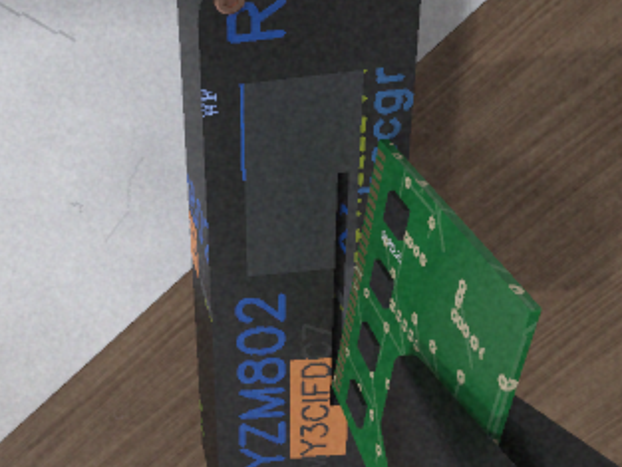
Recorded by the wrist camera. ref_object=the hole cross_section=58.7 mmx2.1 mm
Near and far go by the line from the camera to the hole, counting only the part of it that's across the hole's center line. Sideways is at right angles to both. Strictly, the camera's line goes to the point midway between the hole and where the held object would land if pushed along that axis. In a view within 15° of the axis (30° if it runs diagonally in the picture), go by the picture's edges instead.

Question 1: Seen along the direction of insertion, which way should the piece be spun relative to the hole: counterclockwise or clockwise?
It should be spun counterclockwise.
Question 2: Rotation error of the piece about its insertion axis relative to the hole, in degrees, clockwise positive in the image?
+7
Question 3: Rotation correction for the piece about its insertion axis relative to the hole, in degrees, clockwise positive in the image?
-7
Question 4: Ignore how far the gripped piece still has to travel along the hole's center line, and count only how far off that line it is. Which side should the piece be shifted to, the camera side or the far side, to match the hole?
The far side, 6.8 mm.
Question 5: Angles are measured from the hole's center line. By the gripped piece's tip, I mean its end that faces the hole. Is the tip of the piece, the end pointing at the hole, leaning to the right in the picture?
Yes
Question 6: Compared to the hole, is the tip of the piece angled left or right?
Right.
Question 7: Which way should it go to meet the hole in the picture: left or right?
Left
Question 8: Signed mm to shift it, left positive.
5.8 mm
